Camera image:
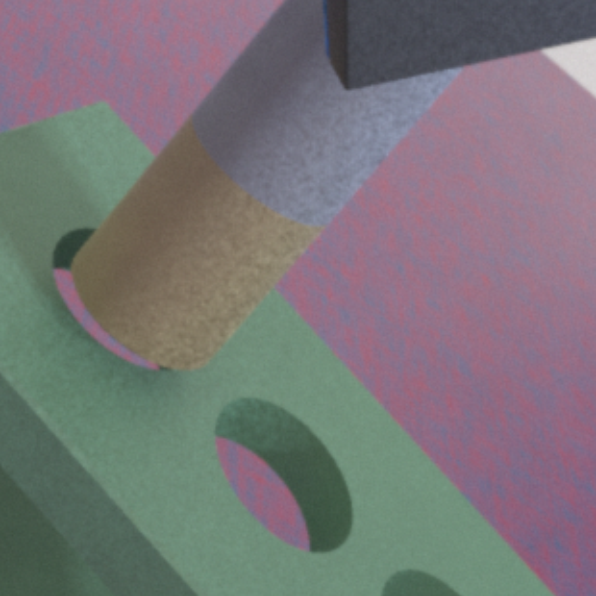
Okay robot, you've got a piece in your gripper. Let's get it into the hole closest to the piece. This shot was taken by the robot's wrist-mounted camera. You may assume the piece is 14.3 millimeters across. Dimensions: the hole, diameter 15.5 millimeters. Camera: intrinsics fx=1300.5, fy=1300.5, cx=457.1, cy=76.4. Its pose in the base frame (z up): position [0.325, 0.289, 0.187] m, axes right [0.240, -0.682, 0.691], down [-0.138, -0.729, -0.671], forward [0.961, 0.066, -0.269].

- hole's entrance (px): (128, 297)
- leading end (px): (142, 309)
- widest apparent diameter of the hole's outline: 178 px
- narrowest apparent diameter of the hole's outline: 99 px
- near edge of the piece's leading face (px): (110, 341)
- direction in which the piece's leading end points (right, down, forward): [-0.64, 0.74, 0.20]
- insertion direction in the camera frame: [-0.69, 0.67, 0.27]
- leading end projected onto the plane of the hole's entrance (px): (125, 325)
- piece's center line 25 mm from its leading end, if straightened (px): (340, 111)
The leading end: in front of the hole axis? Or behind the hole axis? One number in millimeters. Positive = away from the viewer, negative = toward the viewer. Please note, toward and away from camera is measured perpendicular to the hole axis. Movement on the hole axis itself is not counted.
-3.4
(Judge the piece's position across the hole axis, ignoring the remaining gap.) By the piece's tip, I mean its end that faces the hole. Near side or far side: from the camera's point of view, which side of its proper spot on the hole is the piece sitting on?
Near side
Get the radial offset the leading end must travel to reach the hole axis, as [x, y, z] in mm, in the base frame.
[3.2, 2.0, 0.0]
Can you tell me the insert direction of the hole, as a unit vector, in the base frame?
[0.00, 0.00, -1.00]
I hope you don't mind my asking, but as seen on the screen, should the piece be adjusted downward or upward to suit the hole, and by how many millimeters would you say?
Upward, 1.6 mm
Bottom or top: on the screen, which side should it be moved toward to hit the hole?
top
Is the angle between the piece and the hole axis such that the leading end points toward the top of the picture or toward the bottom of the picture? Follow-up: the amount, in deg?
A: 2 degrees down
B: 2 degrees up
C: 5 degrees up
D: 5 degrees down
D
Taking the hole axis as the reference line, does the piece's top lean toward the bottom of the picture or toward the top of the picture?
up
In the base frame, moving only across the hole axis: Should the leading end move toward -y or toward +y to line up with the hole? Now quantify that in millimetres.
+y, 2.0 mm
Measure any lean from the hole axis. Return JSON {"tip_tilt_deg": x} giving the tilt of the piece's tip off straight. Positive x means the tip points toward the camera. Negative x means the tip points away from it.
{"tip_tilt_deg": 4}
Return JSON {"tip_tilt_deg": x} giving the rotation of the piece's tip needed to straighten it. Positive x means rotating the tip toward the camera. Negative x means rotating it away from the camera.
{"tip_tilt_deg": -4}
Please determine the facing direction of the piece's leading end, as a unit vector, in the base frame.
[-0.06, -0.09, -0.99]
